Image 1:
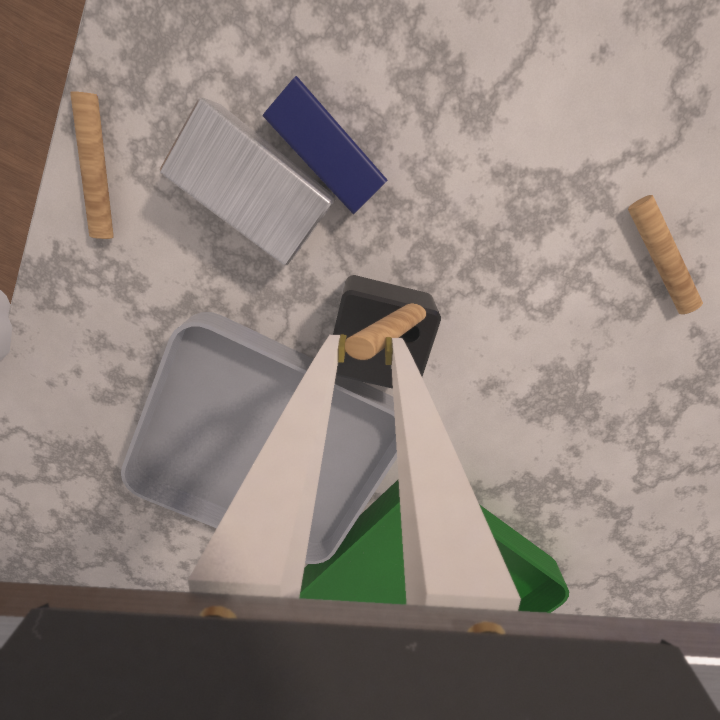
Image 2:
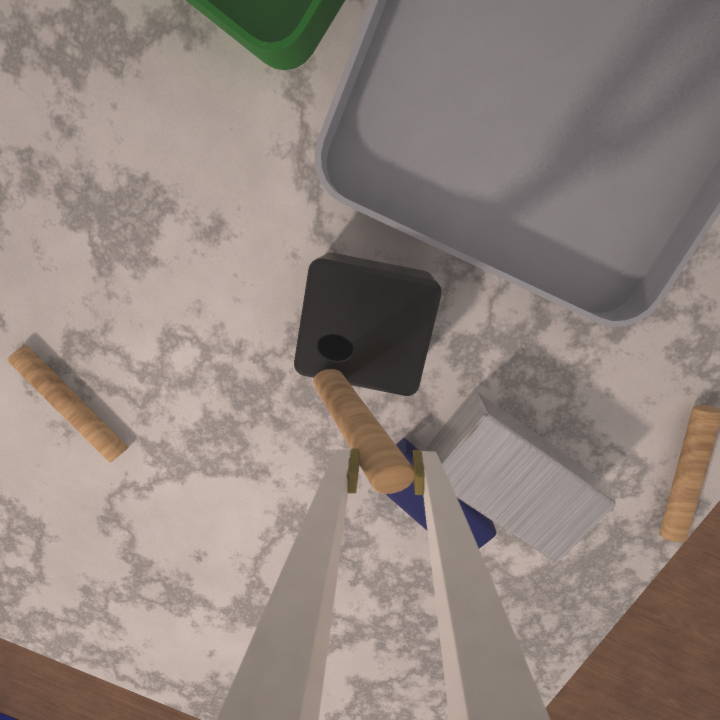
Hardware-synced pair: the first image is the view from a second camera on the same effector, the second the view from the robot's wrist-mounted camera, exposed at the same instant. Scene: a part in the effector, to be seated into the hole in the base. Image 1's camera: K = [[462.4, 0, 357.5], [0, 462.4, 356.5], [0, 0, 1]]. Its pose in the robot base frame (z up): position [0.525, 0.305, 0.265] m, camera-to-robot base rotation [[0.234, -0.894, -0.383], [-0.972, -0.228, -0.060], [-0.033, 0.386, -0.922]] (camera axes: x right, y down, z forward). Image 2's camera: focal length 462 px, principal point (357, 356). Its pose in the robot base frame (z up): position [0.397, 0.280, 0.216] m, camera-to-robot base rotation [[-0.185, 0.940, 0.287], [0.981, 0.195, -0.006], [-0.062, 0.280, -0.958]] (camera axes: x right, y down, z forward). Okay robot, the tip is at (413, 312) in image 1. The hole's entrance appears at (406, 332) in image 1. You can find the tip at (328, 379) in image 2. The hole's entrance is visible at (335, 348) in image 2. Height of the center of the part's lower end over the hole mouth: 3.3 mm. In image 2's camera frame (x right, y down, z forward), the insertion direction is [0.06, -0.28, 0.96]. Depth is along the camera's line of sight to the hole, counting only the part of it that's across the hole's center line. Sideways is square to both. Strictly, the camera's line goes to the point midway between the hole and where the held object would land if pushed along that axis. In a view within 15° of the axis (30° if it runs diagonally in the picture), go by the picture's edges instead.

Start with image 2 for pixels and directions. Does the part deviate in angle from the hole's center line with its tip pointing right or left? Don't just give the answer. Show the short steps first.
Tip at (328, 379)
50 mm back along its center line: (368, 440)
If it were straight, that would be at (307, 433)
The difference has a component of 59.9 px right
At about 3.26 px/mm, that's 59.9 / 3.26 = 18.4 mm
Its tail end leans asin(18.4 / 50) = 22° that way, so its tip points left
Final answer: left

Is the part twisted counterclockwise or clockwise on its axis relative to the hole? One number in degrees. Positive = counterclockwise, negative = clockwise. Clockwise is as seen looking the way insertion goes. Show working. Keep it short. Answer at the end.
Across its tip, its midline runs from (313, 381) to (342, 377)
Matched to the hole, that would run from (314, 378) to (341, 380)
So it's rolled about 11° counterclockwise
Final answer: 11

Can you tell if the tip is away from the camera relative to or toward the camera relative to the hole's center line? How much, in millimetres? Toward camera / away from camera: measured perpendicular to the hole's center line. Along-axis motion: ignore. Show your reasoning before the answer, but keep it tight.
Image 2: tip at (328, 379), hole at (335, 348)
Image 1: tip at (413, 312), hole at (406, 332)
Let g be the gap along the axis, d the offset away from image 2's camera, and s the offset to the right in image 2
s ≈ 2.0 mm
In image 2 it looks 12.7 mm out along the axis: 0.28 g + 0.96 d - 0.02 s = 12.7
In image 1 it looks -9.3 mm out along the axis: 0.34 g - 0.76 d - 0.56 s = -9.3
Solving: g = 3.4 mm, d = 12.3 mm
Final answer: away, 12.3 mm
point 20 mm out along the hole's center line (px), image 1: (408, 346)
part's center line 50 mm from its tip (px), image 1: (379, 335)
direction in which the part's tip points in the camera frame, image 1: [0.39, -0.27, 0.88]
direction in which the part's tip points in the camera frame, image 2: [-0.31, -0.34, 0.89]
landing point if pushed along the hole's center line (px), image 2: (329, 376)
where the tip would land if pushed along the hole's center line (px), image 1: (413, 310)

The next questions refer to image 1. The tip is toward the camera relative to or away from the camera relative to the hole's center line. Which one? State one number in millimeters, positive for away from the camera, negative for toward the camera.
-10.9
